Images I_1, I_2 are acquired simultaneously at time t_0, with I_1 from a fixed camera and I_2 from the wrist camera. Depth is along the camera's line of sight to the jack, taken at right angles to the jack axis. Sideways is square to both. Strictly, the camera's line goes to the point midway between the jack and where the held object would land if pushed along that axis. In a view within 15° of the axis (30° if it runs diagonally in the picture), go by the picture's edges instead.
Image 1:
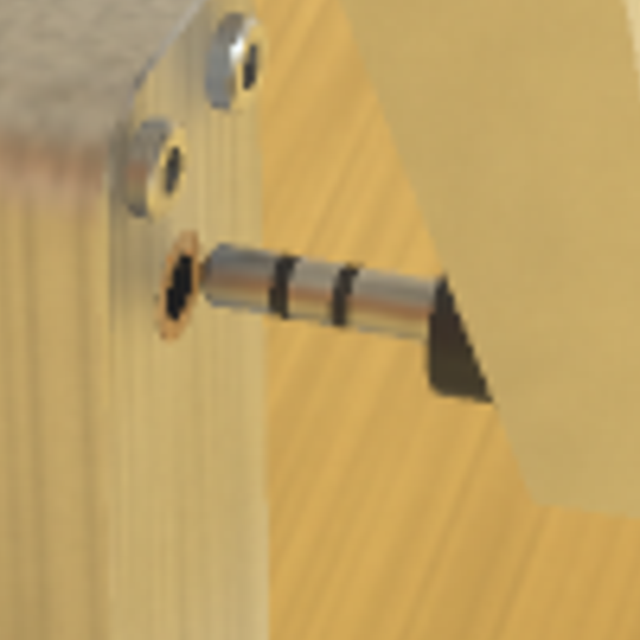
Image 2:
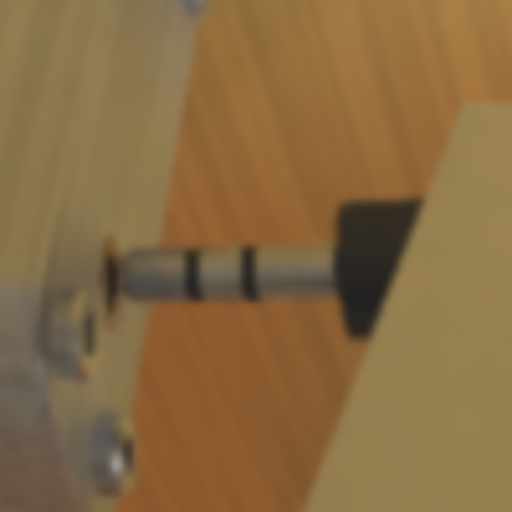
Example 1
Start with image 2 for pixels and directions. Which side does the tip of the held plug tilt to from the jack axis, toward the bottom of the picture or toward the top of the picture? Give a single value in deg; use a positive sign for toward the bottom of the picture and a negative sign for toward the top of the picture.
2
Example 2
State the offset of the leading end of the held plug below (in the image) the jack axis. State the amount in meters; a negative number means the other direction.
-0.0005
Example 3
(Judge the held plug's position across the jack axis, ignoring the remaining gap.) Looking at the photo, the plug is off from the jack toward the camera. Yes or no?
Yes
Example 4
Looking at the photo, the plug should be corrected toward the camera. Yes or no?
No
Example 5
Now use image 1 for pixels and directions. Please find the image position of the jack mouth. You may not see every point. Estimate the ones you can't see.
[179, 286]
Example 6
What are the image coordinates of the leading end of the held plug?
[207, 272]
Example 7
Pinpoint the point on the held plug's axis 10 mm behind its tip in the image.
[381, 302]
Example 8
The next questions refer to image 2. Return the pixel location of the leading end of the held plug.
[124, 276]
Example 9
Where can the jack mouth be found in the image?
[110, 283]
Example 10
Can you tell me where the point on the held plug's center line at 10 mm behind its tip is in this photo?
[282, 273]
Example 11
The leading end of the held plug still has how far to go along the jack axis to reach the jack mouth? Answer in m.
0.0012 m
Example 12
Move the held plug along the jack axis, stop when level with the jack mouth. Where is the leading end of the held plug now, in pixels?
[105, 275]
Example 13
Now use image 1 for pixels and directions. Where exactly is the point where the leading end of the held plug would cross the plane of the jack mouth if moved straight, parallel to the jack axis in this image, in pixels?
[187, 268]
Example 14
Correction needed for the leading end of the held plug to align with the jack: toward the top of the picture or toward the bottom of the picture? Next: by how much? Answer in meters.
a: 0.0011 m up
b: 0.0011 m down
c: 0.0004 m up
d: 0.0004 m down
b
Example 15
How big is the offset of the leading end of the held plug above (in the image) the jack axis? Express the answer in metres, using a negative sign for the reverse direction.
0.0011
